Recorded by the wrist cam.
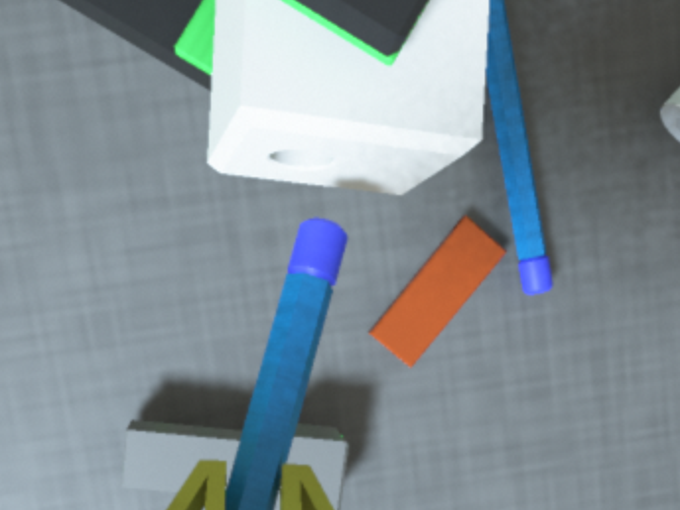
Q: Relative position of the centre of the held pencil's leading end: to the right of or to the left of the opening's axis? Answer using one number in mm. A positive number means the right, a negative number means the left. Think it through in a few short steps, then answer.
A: Leading end at [325, 226], opening at [301, 160]
Gap along the axis ≈ 10.1 mm
Pushed straight in, it lands at [328, 166]
Its miss has a component of 27.3 px to the right
Scale that way ≈ 6.04 px/mm
Offset = 27.3 / 6.04 = 4.5 mm
=> 4.5

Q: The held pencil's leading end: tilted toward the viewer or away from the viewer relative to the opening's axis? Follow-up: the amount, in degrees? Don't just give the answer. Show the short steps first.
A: If it were straight, the held pencil would be seen about 78° from end-on
It's seen about 67° from end-on
Its back end leans 78 - 67 = 11° toward the viewer, so its leading end points away from the viewer
=> 11° away

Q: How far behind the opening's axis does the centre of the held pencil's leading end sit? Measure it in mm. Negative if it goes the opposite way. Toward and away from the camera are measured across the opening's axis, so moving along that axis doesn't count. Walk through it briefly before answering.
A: Leading end at [325, 226], opening at [301, 160]
Gap along the axis ≈ 10.1 mm
Pushed straight in, it lands at [328, 166]
Its miss has a component of 5.0 px away from the viewer
Scale that way ≈ 1.74 px/mm
Offset = 5.0 / 1.74 = 2.9 mm
=> 2.9

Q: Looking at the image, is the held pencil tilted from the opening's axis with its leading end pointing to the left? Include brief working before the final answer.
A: Leading end at [325, 226]
30 mm back along its center line: [278, 396]
If it were straight, that would be at [315, 405]
The difference has a component of 37.2 px to the left
At about 6.08 px/mm, that's 37.2 / 6.08 = 6.1 mm
Its back end leans asin(6.1 / 30) = 12° that way, so its leading end points to the right
=> No

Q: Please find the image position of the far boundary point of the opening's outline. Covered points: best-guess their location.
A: [301, 169]

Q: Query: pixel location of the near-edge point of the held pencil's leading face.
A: [326, 219]

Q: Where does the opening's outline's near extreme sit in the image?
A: [301, 150]

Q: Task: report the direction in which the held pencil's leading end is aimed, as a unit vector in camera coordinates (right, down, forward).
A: [0.26, -0.95, 0.18]
